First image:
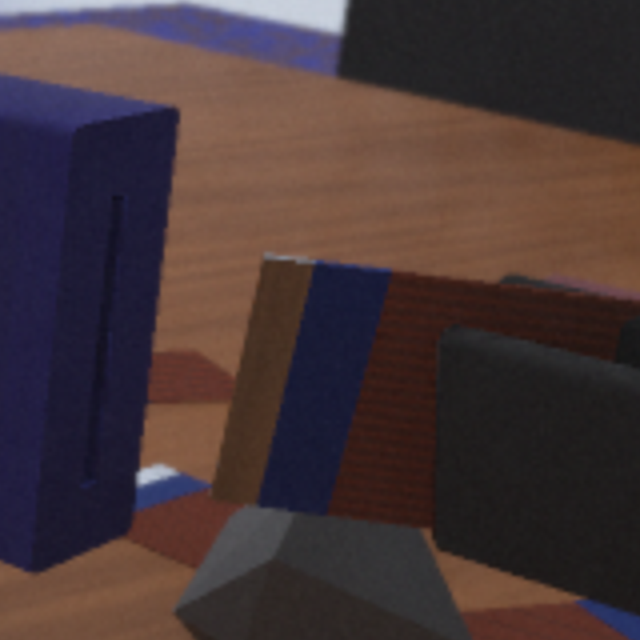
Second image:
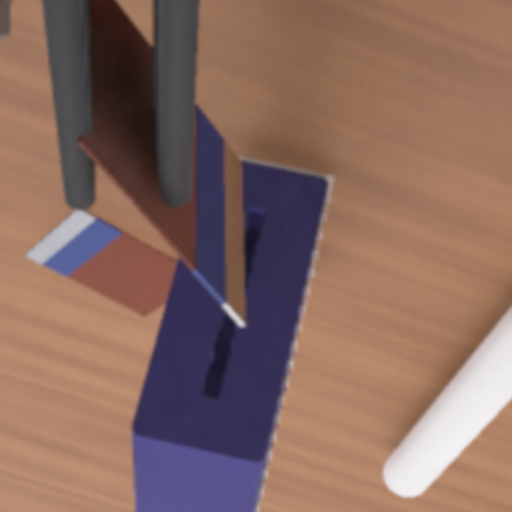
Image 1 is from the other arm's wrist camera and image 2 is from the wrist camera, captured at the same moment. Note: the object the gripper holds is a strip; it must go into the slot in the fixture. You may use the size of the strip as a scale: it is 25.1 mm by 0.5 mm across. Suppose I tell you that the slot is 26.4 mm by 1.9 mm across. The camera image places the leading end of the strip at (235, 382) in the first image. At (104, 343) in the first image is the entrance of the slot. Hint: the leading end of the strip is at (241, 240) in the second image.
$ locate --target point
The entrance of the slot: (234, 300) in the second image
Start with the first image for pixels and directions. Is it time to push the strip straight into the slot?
No. Swing the strip's back end 9° down in the image and 34° toward the camera, pivoting on its leading end. Twist it 16° clockwise, as seen from its back end. Then guide it straight in.
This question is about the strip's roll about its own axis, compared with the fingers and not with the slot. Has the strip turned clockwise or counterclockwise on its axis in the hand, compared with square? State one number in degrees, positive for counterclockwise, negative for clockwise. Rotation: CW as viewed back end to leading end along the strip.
-4
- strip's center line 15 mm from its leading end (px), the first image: (419, 406)
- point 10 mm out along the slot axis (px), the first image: (202, 372)
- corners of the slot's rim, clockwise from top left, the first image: (114, 198), (126, 195), (95, 480), (83, 485)
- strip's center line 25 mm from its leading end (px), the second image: (114, 85)
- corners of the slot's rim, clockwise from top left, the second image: (250, 209), (264, 212), (217, 397), (202, 393)
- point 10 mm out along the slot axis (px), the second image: (239, 255)
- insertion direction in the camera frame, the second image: [-0.01, 0.39, 0.92]
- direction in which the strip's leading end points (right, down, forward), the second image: [0.53, 0.48, 0.69]
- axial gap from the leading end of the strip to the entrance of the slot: 13.2 mm
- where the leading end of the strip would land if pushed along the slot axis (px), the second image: (234, 299)
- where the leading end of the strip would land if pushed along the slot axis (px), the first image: (104, 344)
